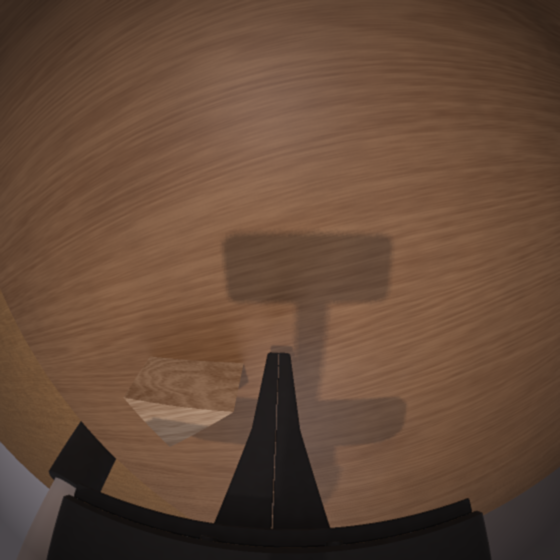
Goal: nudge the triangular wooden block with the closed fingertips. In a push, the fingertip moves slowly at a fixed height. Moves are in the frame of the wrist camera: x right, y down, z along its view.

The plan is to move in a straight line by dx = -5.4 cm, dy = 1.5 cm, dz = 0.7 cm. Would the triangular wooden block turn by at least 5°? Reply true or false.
false

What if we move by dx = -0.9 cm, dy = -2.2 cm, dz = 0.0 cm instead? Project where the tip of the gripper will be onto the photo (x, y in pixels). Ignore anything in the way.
[260, 307]
